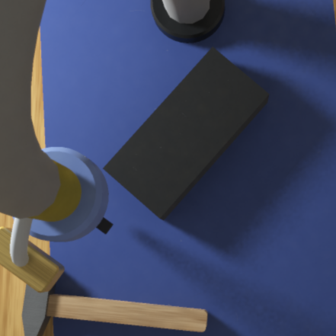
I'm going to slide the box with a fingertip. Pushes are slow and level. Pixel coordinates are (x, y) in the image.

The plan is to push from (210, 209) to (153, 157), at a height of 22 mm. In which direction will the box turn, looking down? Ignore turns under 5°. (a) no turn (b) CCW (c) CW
c
